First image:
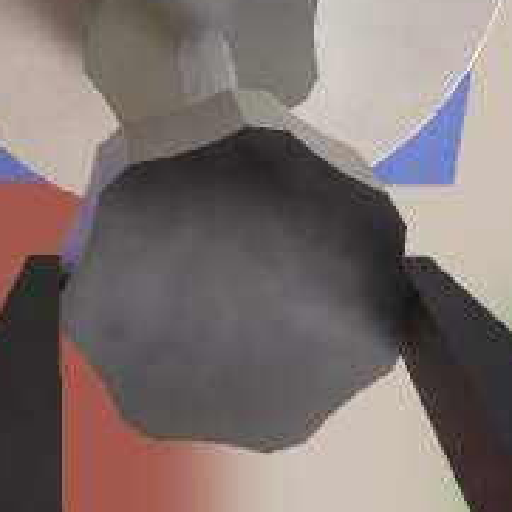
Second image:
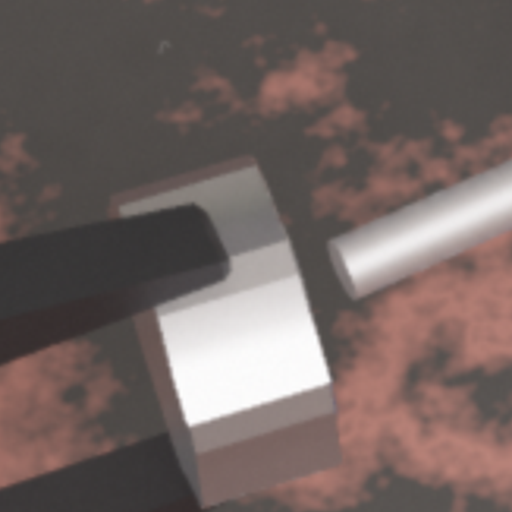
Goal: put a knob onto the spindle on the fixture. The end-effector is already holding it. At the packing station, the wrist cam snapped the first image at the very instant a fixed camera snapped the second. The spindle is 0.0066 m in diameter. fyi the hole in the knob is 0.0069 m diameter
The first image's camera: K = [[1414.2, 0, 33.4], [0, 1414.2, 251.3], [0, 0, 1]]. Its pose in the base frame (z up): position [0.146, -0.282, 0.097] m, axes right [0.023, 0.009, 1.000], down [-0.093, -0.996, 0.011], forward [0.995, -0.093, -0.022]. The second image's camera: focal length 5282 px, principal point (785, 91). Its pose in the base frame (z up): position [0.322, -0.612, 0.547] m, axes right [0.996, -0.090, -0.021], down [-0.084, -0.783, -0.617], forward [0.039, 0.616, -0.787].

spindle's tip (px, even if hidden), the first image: (240, 219)
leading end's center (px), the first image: (221, 244)
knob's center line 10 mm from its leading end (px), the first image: (232, 280)
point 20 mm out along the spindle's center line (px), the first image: (262, 318)
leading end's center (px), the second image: (293, 308)
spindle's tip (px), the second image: (342, 270)
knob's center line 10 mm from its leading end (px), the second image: (199, 336)
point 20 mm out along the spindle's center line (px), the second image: (162, 350)
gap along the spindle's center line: 5.7 mm
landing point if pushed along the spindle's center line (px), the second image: (344, 285)
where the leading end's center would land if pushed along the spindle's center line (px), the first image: (216, 218)
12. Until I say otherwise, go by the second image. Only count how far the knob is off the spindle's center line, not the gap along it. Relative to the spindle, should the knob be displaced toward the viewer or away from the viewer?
Toward the viewer
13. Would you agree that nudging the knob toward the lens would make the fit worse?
No
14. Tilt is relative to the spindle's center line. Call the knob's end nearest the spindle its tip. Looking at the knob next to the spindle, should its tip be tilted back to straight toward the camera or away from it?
Its tip should be tilted back away from the camera.
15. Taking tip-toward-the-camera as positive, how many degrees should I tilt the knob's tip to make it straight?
-4.7 degrees
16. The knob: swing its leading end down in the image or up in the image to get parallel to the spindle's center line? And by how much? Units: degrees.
up, 7.1°
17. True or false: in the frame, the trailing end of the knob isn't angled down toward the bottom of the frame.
True
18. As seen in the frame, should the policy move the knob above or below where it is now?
Above
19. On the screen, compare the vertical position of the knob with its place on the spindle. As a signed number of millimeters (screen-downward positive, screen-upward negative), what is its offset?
+1.5 mm
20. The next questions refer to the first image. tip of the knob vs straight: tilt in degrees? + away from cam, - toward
+8.2°
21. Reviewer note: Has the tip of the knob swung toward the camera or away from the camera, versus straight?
The tip has swung 8.2° away from the camera.
